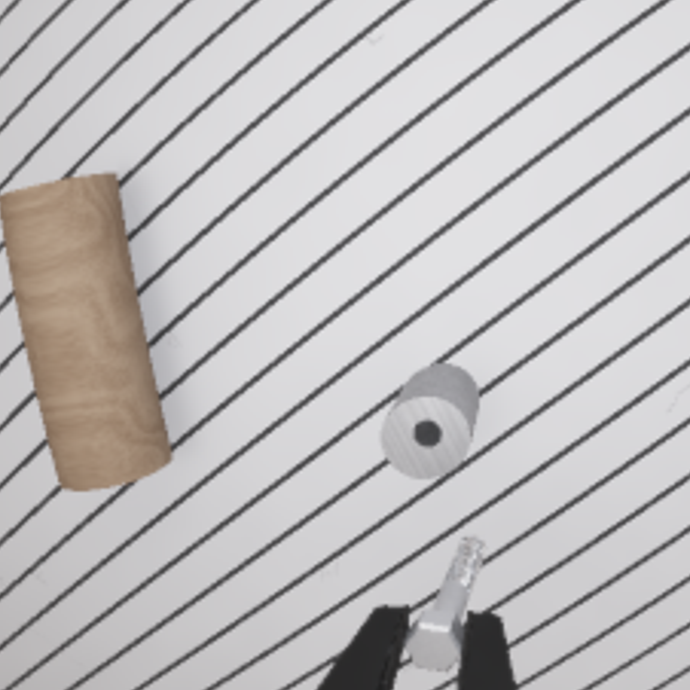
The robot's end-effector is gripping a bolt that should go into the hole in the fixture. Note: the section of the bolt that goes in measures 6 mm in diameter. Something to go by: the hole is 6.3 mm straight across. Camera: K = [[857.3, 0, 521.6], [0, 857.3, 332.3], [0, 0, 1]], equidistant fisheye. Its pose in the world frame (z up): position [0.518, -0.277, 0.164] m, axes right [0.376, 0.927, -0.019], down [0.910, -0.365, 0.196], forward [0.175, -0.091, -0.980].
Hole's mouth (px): [427, 433]
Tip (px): [473, 546]
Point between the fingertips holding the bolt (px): [438, 618]
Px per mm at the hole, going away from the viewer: 4.4
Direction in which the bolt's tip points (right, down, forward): [0.11, -0.19, 0.97]
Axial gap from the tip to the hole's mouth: 0.9 cm
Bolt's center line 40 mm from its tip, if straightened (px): [456, 645]
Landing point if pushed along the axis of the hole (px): [475, 529]

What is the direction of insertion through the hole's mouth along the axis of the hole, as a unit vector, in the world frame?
[0.00, 0.00, -1.00]

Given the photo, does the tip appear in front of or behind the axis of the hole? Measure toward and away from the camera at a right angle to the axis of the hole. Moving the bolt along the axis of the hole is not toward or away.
Behind

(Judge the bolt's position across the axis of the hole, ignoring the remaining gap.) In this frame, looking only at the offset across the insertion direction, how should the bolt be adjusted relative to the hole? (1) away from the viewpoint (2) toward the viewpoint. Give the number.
2

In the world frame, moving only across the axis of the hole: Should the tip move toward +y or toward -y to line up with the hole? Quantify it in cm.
-y, 0.1 cm

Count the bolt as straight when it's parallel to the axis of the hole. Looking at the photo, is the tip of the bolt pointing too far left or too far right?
It's pointing too far right.

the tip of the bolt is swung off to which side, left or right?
right

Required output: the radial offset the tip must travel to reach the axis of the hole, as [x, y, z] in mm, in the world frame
[-24.7, -0.9, 0.0]
